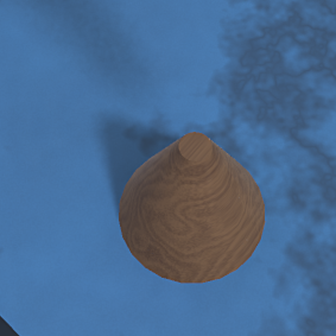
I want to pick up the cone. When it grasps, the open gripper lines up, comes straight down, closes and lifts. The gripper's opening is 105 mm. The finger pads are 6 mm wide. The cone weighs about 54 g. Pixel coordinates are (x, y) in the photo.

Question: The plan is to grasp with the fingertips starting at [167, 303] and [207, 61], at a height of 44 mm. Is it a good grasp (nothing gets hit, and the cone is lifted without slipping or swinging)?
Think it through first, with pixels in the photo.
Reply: Way in: clear.
The fingers overlap it by 21 mm from their tips.
Width at the pads: 29 mm
Once gripped, the pads press on it about 25° from head-on.
Weight: about 54 g
Center of mass: [192, 194], 2 mm horizontally from the middle of where it's gripped
The pads can hold that.
Answer: Yes
